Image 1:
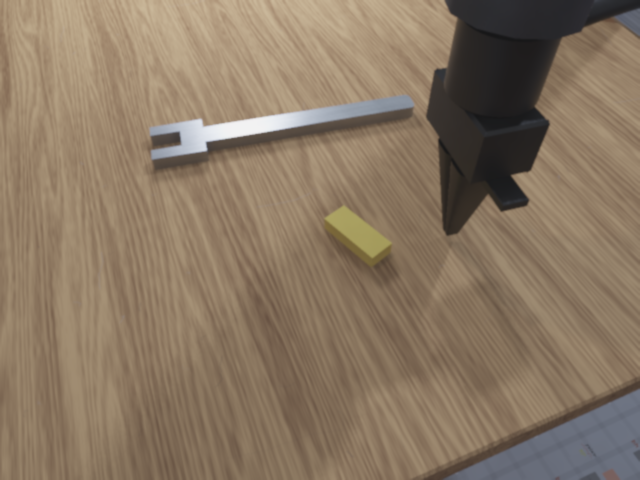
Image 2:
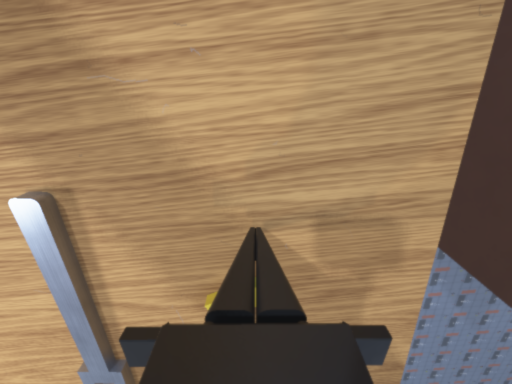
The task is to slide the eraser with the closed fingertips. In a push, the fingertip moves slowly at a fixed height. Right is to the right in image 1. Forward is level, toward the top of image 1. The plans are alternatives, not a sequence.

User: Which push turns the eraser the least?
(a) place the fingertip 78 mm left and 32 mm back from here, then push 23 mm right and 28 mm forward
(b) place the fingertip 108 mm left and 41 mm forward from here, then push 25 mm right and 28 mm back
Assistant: (b)

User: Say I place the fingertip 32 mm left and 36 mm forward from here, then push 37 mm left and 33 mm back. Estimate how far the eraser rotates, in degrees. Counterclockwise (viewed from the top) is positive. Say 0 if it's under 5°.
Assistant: 19

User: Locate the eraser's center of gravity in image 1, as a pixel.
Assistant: (357, 235)
